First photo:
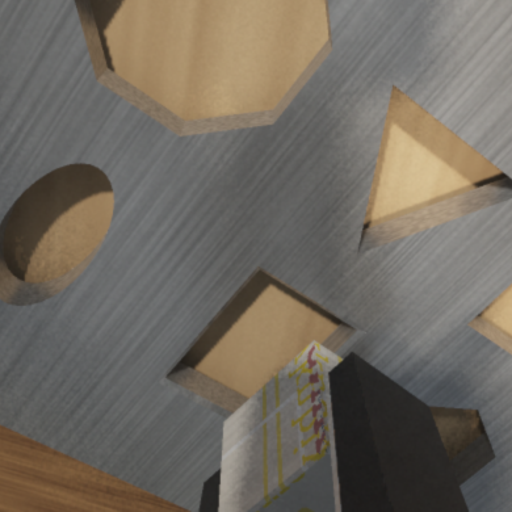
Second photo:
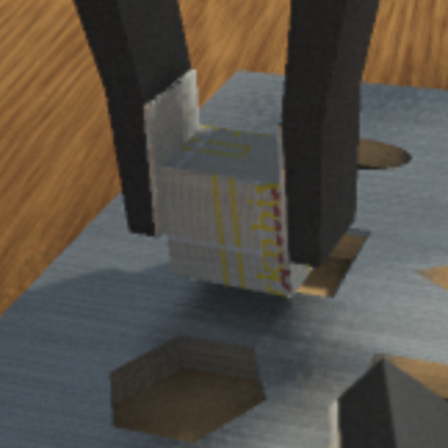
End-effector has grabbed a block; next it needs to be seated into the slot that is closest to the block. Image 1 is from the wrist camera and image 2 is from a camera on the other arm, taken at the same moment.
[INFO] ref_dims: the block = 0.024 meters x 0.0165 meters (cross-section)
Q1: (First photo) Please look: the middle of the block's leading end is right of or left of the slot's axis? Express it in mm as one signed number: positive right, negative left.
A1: 7
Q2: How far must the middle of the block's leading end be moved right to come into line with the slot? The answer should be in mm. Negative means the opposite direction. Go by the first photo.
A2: -7
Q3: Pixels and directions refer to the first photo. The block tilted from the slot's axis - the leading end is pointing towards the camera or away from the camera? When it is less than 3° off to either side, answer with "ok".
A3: ok
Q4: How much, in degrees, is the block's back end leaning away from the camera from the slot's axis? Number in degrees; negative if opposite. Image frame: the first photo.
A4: 1.4
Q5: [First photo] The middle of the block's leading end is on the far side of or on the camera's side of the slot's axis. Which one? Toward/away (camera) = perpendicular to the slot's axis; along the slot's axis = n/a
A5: far side
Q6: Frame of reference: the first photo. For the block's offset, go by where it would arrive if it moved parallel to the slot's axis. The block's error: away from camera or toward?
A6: Away from the camera.
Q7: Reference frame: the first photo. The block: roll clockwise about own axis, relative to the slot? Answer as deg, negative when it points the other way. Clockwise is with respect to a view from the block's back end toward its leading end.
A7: 3.5
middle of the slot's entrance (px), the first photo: (259, 357)
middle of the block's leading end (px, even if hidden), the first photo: (302, 401)
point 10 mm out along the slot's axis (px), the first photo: (259, 399)
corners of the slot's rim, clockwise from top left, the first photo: (259, 272), (358, 333), (260, 431), (164, 381)
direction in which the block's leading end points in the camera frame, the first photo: [-0.06, -0.47, 0.88]
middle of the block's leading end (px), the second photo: (251, 262)
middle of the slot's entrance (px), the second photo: (277, 251)
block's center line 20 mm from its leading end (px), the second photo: (240, 166)
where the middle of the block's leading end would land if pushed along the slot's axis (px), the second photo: (252, 280)
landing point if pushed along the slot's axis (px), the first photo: (301, 386)
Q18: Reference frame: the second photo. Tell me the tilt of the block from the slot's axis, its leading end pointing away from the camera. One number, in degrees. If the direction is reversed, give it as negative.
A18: 1.4
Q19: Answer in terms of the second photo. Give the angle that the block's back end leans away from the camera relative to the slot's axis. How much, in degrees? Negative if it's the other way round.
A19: -1.4
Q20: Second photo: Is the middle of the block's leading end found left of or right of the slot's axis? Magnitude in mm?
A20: left, 5 mm
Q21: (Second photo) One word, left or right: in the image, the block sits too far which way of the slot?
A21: left
